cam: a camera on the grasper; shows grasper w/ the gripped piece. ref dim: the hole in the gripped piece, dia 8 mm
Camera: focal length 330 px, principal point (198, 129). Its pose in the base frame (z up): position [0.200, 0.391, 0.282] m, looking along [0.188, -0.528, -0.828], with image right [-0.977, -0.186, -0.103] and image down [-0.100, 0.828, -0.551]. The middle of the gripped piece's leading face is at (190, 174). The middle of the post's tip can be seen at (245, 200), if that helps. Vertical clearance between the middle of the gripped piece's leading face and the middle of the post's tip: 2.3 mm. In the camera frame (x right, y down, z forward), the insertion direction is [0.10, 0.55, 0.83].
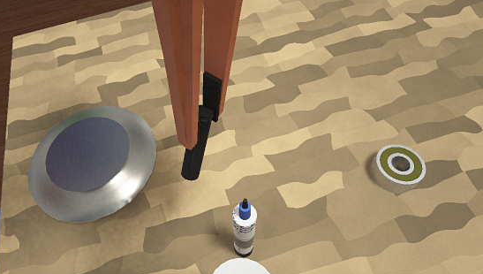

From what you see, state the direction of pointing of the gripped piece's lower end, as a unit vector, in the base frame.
[0.19, 0.39, -0.90]
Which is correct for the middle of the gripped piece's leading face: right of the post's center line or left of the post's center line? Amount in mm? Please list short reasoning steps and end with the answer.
Lower end at (190, 174), post at (245, 200)
Gap along the axis ≈ 2.3 mm
Pushed straight on, it lands at (190, 176)
Its miss has a component of 50.8 px left
Scale that way ≈ 1.74 px/mm
Offset = 50.8 / 1.74 = 29.2 mm
So: Left, 29.2 mm
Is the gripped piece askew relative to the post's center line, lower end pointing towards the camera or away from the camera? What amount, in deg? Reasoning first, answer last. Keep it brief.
If it were straight, the gripped piece would be seen about 27° from end-on
It's seen about 47° from end-on
Its back end leans 47 - 27 = 20° away from the camera, so its lower end points towards the camera
So: Towards, 20 deg
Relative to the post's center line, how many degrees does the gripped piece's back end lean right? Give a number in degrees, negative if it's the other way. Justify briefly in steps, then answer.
Lower end at (190, 174)
30 mm back along its center line: (198, 133)
If it were straight, that would be at (182, 148)
The difference has a component of 16.7 px right
At about 1.91 px/mm, that's 16.7 / 1.91 = 8.7 mm
Its back end leans asin(8.7 / 30) = 17° that way, so its lower end points left
So: 17
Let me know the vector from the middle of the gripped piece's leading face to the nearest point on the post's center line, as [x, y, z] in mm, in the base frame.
[-33.5, 10.2, 0.0]
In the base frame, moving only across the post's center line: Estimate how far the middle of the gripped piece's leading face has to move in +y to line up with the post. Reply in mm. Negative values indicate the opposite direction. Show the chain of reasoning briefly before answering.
Move right ≈ 29.2 mm, along [-0.96, -0.28, 0.00]
Move away from the camera ≈ -19.2 mm, along [0.28, -0.96, 0.00]
y: 29.2 × -0.28 + -19.2 × -0.96 = 10.3 mm
So: 10.3
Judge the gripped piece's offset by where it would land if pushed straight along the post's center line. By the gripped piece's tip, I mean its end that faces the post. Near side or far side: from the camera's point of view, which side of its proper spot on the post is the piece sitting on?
Far side
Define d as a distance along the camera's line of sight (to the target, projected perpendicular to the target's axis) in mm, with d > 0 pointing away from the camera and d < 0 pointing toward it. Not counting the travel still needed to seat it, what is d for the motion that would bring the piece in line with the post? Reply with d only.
-19.2
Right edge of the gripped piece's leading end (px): (198, 175)
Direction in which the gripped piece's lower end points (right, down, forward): [-0.16, 0.80, 0.58]
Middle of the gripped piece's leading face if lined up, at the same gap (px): (245, 198)
